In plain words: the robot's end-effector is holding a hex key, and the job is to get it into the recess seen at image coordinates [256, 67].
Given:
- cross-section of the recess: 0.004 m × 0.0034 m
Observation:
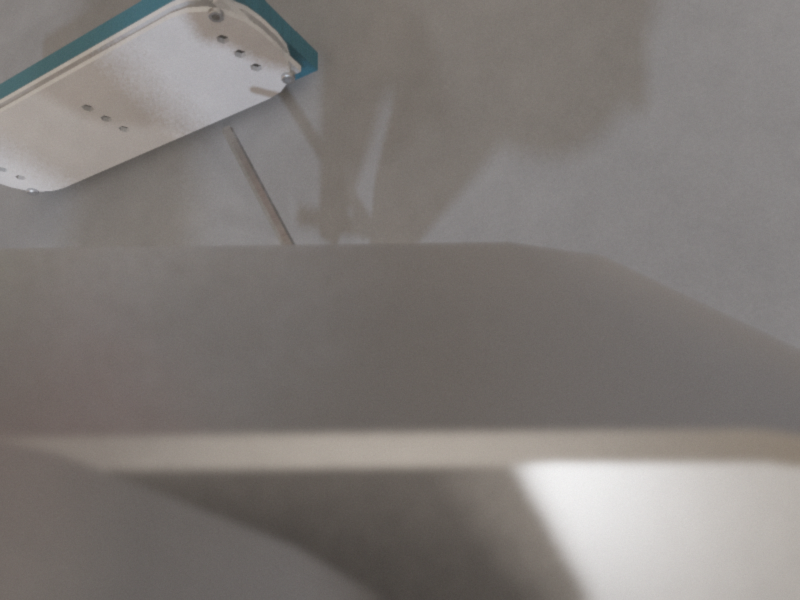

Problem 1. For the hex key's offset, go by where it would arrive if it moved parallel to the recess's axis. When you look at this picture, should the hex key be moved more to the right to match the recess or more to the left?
right

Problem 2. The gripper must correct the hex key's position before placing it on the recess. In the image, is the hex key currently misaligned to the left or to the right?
To the left

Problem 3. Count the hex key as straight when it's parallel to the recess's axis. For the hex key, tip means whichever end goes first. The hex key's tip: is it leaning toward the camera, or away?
away

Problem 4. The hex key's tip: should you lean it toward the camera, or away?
toward

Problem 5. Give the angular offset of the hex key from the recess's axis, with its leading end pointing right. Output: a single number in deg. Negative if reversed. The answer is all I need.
-20

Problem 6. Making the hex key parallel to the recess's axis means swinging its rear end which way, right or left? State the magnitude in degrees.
Left, 20 degrees

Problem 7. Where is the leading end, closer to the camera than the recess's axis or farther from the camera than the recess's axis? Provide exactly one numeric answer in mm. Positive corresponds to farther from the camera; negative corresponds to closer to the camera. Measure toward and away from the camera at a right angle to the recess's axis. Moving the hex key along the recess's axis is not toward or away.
-1.9

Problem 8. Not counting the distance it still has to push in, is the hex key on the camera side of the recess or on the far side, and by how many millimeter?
On the camera side, 1.9 mm.
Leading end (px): (227, 129)
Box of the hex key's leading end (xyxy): [221, 125, 232, 134]
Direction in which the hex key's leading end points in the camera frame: [-0.45, -0.74, 0.50]

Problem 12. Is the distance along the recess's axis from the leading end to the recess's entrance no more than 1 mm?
No
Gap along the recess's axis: 25.2 mm
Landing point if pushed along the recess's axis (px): (230, 60)
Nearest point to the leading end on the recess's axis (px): (253, 136)
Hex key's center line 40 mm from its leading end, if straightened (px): (221, 253)
